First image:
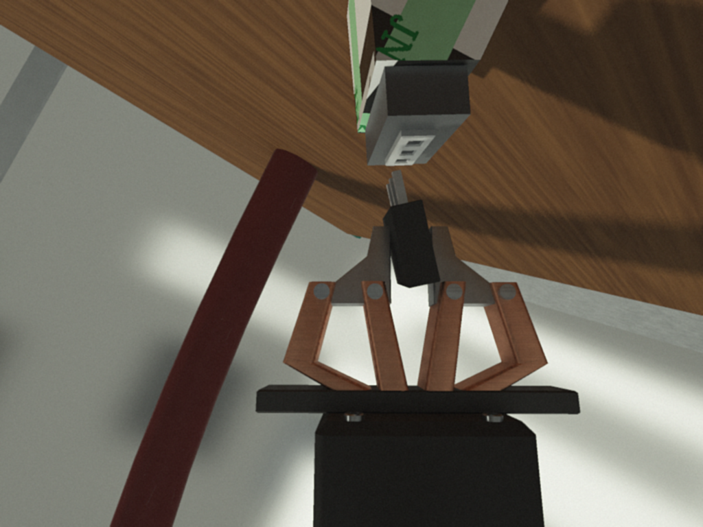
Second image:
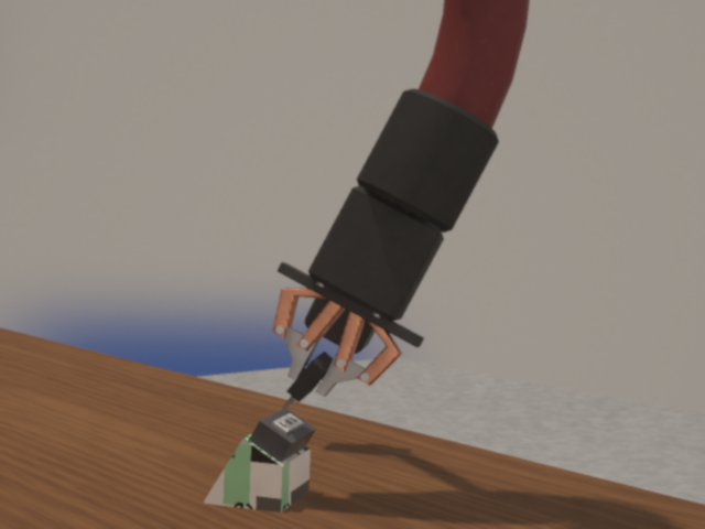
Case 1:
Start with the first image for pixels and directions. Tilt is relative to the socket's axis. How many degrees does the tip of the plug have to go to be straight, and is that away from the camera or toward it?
3°, away from the camera
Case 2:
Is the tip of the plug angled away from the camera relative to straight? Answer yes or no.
no
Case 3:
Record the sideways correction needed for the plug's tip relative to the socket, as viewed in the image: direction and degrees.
Right, 9°
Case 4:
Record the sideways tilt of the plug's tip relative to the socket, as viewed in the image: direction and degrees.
Left, 9°
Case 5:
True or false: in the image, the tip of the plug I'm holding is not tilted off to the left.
False
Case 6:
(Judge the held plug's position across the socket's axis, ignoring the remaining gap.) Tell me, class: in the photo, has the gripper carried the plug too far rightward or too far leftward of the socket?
It has carried it too far leftward.
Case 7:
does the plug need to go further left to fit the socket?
no
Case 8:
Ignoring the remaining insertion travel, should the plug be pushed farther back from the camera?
Yes.
